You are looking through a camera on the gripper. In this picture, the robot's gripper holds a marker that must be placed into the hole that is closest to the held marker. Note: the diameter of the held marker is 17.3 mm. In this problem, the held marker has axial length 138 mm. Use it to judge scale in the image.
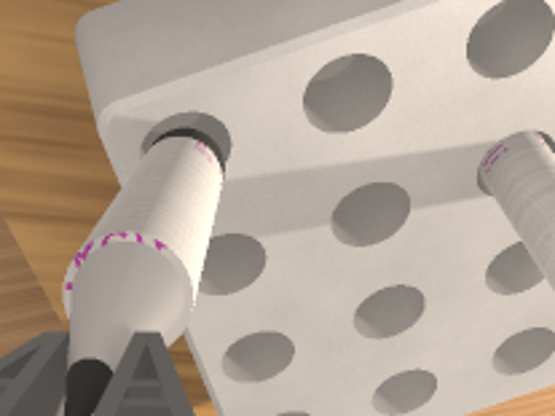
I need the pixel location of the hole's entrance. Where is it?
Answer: (185,151)
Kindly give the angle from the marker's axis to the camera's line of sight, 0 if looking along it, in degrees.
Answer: 11°
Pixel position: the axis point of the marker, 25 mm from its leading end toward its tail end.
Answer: (175,189)
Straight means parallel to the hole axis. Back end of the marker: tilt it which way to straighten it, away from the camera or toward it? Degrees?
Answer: Away from the camera, 31°
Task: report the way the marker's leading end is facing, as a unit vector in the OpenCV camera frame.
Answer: [0.04, -0.30, 0.95]
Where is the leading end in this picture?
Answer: (185,166)
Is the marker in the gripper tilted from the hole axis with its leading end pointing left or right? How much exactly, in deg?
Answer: Right, 7°
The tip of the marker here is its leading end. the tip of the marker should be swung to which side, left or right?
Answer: left
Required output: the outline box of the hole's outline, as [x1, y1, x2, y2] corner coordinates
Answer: [139, 111, 231, 187]
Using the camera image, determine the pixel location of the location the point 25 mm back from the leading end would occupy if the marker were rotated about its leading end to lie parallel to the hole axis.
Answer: (210,241)
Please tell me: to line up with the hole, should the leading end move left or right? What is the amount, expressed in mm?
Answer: Right, 1.2 mm
